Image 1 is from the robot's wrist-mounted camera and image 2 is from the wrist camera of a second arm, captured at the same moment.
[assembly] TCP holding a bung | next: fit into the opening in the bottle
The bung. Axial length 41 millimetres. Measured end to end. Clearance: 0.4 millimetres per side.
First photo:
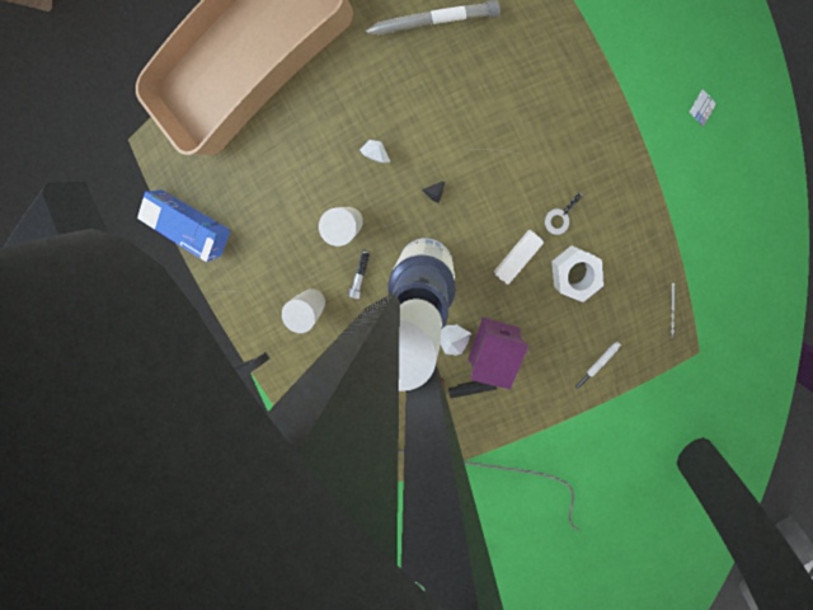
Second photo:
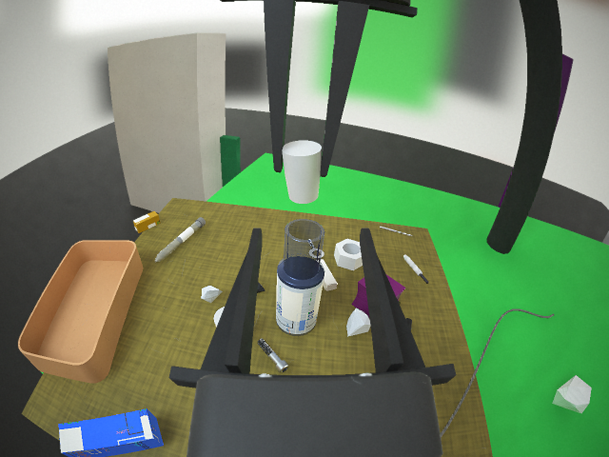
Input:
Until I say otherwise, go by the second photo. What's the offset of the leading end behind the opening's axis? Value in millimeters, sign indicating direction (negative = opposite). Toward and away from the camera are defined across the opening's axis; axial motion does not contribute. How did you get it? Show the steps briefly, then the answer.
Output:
The second photo: leading end at (303, 195), opening at (304, 229)
The first photo: leading end at (417, 323), opening at (417, 312)
Let g be the gap along the axis, d the offset away from the second photo's camera, and s the offset to the right in the second photo
s ≈ -3.6 mm
In the second photo it looks 26.5 mm out along the axis: 0.82 g + 0.58 d + 0.01 s = 26.5
In the first photo it looks 5.1 mm out along the axis: 0.33 g - 0.59 d + 0.73 s = 5.1
Solving: g = 29.8 mm, d = 3.6 mm
Answer: 3.6

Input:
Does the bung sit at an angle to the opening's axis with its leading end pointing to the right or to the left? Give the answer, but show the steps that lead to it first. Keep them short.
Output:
Leading end at (303, 195)
30 mm back along its center line: (302, 161)
If it were straight, that would be at (306, 160)
The difference has a component of 4.4 px to the left
At about 1.36 px/mm, that's 4.4 / 1.36 = 3.2 mm
Its back end leans asin(3.2 / 30) = 6° that way, so its leading end points to the right
Answer: Right

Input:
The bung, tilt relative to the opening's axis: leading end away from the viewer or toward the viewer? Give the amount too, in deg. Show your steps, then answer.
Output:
If it were straight, the bung would be seen about 61° from end-on
It's seen about 57° from end-on
Its back end leans 61 - 57 = 4° toward the viewer, so its leading end points away from the viewer
Answer: 4° away

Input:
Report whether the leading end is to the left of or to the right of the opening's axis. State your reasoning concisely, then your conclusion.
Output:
Leading end at (303, 195), opening at (304, 229)
Gap along the axis ≈ 29.9 mm
Pushed straight in, it lands at (300, 226)
Its miss has a component of 4.3 px to the left
Scale that way ≈ 1.2 px/mm
Offset = 4.3 / 1.2 = 3.6 mm
Answer: Left
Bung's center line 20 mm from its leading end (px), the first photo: (408, 337)
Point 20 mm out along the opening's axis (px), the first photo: (415, 325)
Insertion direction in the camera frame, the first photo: [0.08, -0.31, 0.95]
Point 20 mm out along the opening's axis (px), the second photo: (306, 209)
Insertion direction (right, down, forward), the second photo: [-0.08, 0.81, 0.58]
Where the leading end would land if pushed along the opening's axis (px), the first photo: (420, 303)
